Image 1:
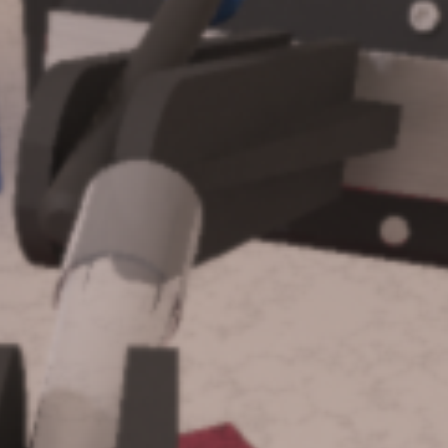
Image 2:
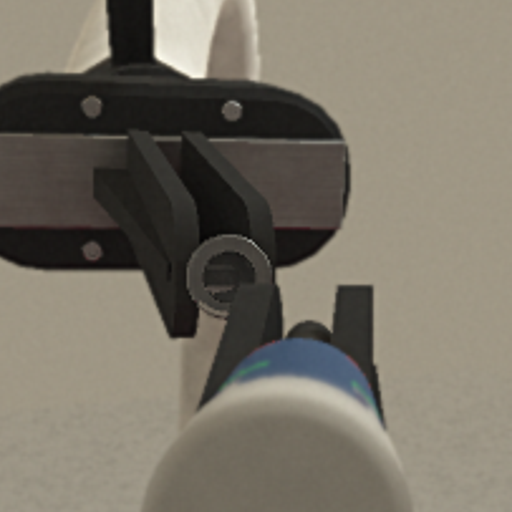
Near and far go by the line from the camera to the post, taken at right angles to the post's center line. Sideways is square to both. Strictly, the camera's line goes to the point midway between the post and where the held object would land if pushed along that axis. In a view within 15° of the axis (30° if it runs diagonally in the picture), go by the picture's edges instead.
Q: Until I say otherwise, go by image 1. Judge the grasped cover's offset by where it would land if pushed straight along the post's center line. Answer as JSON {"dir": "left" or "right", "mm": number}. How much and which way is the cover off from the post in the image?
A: {"dir": "right", "mm": 6}
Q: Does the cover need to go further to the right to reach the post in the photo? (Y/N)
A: N
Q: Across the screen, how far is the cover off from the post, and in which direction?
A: 6 mm to the right
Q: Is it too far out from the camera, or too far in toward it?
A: Too far in toward the camera, 12 mm.
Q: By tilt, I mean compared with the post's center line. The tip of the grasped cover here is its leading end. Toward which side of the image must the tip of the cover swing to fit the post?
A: Right
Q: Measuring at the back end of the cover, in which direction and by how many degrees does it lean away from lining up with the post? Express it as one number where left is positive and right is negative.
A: -6°
